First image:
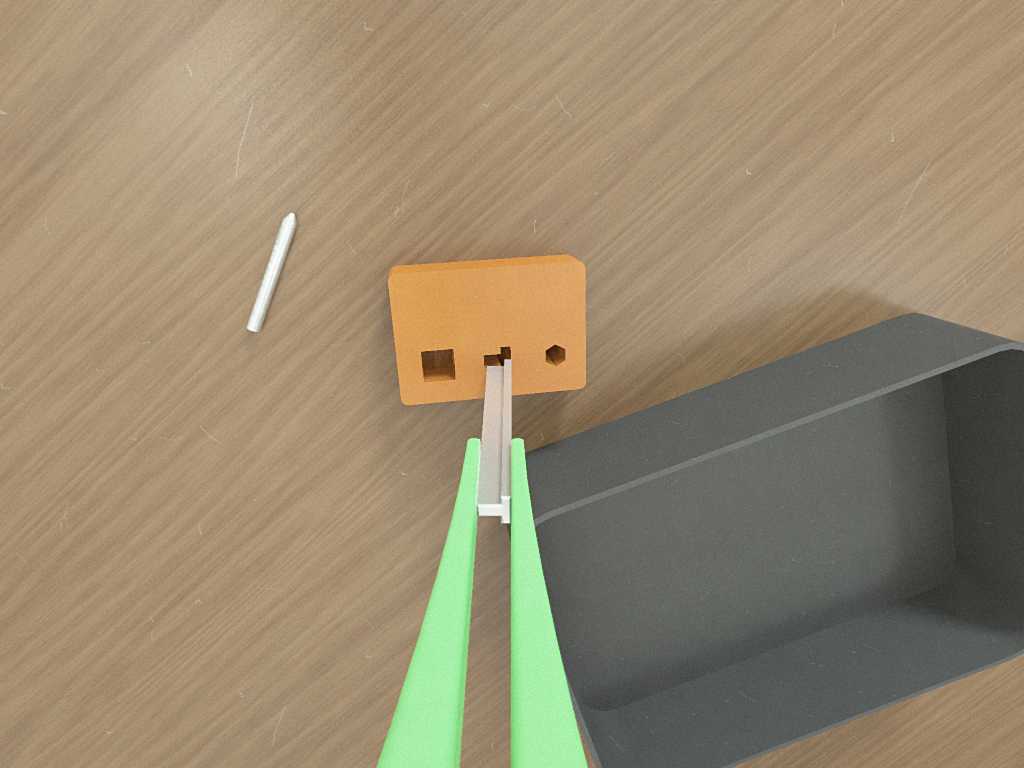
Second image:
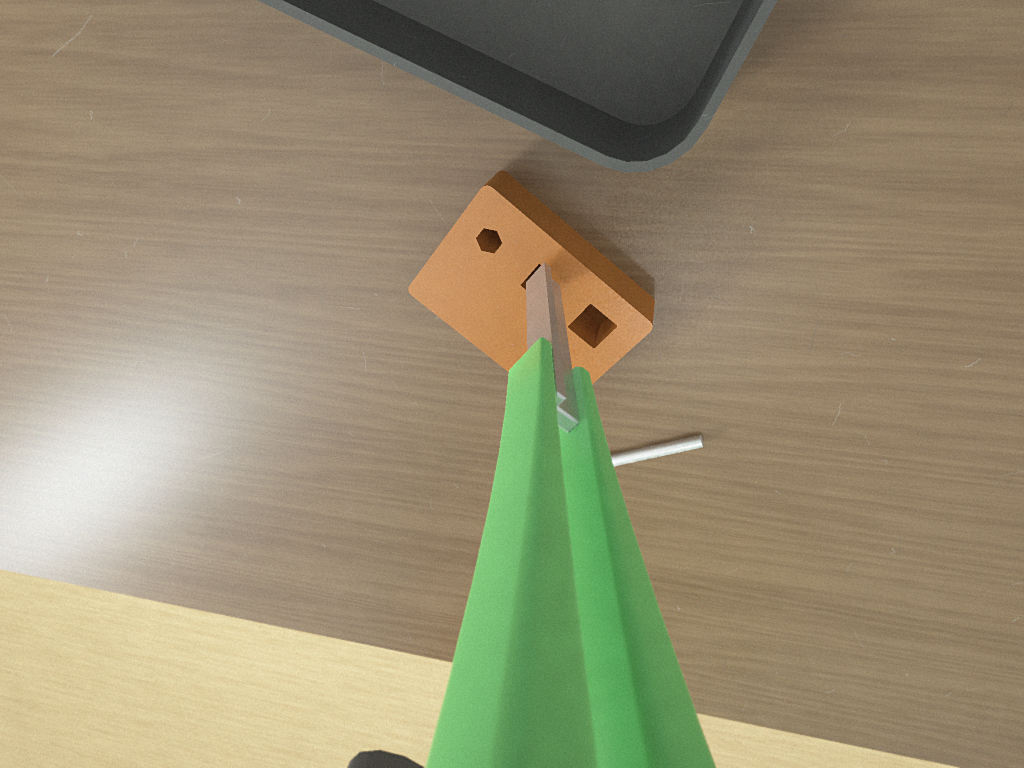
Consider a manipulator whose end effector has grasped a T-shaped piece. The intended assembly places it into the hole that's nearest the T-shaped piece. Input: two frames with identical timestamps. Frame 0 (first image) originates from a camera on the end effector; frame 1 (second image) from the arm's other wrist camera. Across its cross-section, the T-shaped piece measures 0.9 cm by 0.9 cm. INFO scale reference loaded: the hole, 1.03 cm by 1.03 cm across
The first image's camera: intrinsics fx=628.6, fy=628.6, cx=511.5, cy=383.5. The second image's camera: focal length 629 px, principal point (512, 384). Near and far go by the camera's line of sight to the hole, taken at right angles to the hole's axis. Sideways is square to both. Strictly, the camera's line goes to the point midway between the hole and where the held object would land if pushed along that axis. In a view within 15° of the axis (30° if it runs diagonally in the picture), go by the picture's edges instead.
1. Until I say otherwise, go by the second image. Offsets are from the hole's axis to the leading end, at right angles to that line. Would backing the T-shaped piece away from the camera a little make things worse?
No
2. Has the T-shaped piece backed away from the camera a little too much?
No
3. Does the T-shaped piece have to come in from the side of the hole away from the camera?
No
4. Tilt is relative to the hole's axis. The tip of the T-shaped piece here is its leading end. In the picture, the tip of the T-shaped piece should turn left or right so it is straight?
right
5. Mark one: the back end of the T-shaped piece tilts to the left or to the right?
right
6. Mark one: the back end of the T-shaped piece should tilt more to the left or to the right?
left
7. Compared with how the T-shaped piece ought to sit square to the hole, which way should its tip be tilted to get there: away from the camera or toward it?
Toward it
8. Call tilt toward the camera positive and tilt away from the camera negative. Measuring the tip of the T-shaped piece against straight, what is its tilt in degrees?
-7°
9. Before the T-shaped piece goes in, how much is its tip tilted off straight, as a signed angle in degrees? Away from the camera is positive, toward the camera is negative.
+7°
